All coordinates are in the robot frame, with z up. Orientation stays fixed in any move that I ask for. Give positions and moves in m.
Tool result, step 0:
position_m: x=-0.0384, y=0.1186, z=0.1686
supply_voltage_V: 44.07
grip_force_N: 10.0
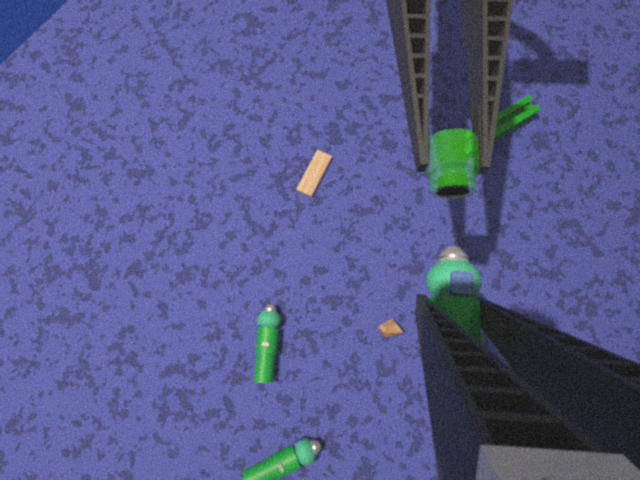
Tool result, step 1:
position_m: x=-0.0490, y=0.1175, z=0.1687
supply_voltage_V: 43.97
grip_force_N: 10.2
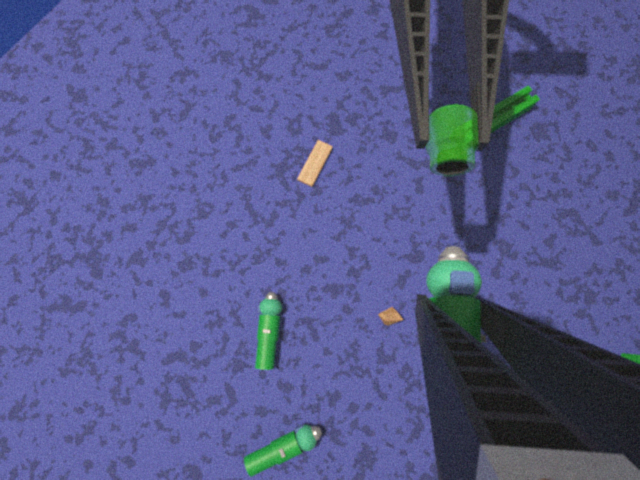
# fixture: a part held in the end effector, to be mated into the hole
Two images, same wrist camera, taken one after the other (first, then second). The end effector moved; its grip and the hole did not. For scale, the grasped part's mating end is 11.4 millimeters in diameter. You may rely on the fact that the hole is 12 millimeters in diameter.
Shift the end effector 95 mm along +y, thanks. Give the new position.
x=-0.0490, y=0.2125, z=0.1687

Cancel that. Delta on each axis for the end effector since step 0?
x=-0.0106, y=-0.0011, z=0.0001
